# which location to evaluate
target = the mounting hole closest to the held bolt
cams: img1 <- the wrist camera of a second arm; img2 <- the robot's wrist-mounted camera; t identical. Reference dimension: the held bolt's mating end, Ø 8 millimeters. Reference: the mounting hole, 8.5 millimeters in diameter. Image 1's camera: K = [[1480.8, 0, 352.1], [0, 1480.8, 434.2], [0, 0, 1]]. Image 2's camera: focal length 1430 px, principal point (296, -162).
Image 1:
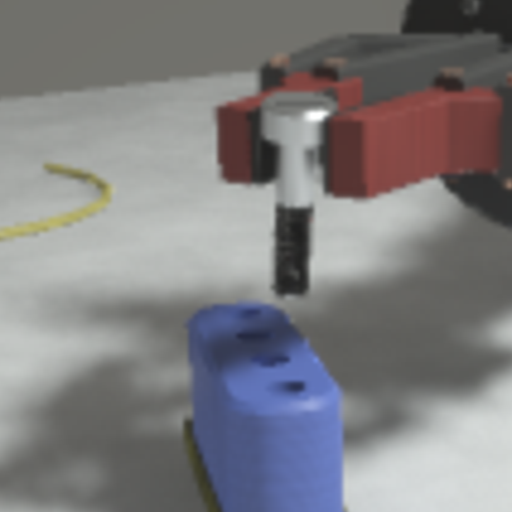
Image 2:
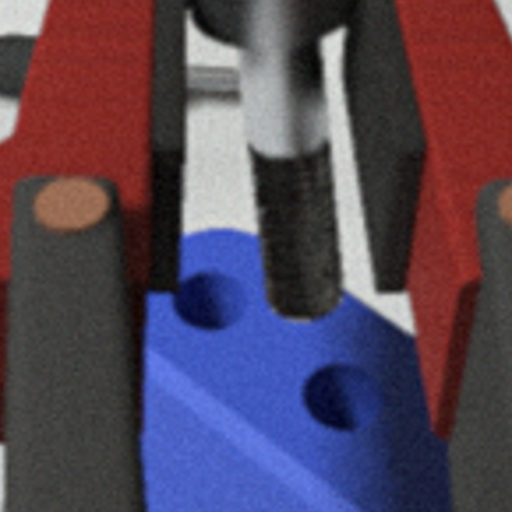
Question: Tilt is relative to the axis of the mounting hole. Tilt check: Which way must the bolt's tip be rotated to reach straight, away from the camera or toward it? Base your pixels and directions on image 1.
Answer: The tip must be rotated 9° toward the camera.
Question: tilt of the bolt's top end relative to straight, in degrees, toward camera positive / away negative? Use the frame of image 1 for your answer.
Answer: +9°
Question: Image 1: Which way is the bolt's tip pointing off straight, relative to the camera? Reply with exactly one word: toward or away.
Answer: away
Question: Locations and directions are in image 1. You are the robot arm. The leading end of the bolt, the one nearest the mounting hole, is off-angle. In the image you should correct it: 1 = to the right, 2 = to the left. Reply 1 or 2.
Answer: 1
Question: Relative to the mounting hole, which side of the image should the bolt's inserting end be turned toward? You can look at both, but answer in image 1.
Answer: Right
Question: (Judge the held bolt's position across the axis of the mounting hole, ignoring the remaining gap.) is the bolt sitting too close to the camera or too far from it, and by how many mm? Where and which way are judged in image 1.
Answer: too close to the camera, 2.7 mm
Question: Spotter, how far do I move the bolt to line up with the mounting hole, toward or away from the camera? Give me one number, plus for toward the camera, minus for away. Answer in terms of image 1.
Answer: -2.7 mm
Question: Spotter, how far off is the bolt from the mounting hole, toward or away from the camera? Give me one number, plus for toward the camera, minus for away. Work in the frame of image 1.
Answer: +2.7 mm
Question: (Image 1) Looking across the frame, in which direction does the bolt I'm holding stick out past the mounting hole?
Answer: To the right.
